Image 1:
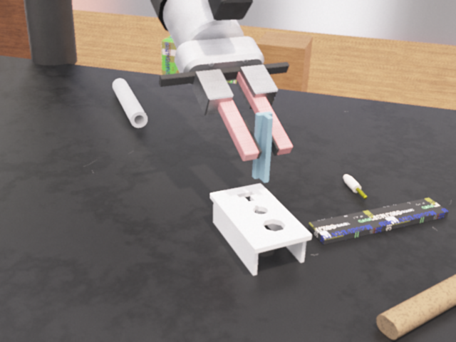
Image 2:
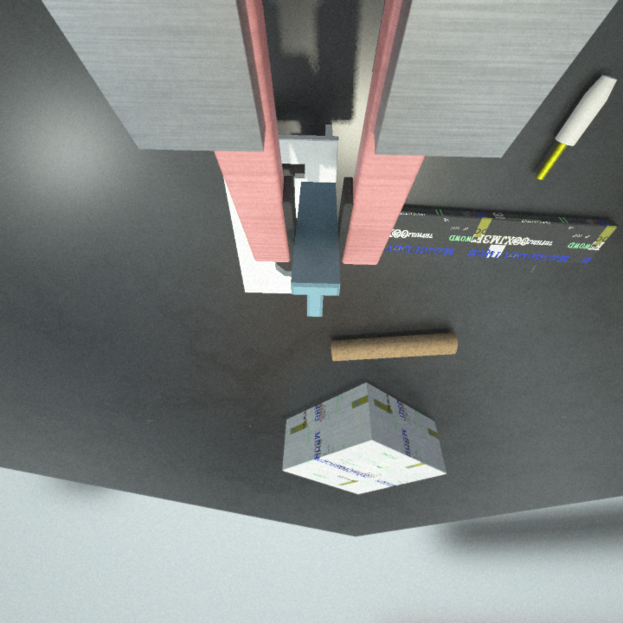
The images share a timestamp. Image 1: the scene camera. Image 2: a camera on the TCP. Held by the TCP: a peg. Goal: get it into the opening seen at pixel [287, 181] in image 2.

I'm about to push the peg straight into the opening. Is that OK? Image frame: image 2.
No. Shift the peg 13.4 mm left and 1.9 mm to the far side. Then push it straight in.
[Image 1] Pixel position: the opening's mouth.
[247, 196]
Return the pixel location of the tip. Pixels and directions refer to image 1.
[262, 179]
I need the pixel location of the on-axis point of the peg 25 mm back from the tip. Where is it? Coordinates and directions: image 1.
[264, 153]
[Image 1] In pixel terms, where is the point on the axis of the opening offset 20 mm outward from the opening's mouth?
[249, 176]
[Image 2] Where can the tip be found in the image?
[317, 197]
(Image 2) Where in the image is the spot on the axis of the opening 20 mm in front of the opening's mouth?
[283, 205]
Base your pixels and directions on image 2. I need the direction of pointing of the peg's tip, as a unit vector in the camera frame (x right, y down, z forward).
[0.03, -0.74, 0.67]
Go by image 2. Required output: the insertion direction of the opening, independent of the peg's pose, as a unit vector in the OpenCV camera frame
[0.03, -0.74, 0.67]
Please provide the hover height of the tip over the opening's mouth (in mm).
14.2
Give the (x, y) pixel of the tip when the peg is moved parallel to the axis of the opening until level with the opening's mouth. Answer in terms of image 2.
[318, 180]
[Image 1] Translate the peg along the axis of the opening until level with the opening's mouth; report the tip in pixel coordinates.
[261, 193]
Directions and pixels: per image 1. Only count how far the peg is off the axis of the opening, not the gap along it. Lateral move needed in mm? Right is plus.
-11.6 mm
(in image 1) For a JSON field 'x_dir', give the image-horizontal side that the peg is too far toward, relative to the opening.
right
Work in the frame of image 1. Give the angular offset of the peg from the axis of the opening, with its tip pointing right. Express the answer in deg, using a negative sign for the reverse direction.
0
